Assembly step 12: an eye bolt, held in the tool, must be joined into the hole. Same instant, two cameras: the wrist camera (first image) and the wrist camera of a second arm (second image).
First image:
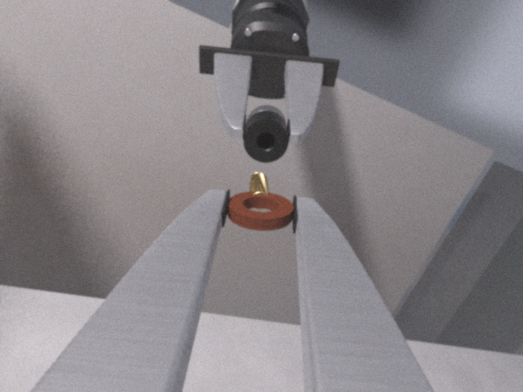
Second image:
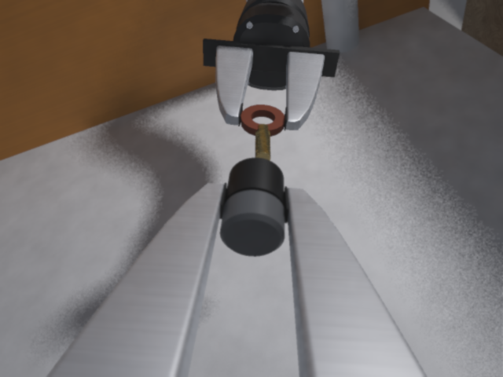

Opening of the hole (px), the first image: (265, 141)
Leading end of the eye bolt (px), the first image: (258, 179)
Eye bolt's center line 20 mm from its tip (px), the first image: (259, 197)
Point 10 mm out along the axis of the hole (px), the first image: (265, 148)
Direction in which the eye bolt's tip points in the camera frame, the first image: [-0.03, -0.39, 0.92]
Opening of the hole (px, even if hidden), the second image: (256, 179)
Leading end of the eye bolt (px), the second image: (262, 159)
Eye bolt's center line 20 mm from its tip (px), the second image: (262, 133)
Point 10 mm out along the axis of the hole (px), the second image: (257, 164)
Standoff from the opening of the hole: 26.7 mm
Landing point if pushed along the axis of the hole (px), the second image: (260, 196)
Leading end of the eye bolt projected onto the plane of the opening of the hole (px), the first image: (259, 158)

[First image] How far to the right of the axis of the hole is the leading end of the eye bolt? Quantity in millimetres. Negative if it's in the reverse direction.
-2.9

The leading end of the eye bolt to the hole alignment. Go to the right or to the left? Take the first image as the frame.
Right

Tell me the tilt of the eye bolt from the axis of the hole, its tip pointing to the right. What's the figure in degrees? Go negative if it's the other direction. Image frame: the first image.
-2

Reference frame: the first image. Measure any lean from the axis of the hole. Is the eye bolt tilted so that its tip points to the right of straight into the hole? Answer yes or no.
no

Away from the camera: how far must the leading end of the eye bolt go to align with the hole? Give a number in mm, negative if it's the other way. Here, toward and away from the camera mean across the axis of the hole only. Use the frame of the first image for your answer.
-9.1

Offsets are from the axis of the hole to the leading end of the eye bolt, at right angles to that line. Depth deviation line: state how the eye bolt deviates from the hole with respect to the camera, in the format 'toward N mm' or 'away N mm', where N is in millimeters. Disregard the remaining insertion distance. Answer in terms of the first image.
away 9.1 mm

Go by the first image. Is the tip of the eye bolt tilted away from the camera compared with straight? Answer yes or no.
yes

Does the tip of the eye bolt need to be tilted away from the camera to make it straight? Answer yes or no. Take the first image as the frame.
no

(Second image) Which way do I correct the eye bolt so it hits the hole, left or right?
left
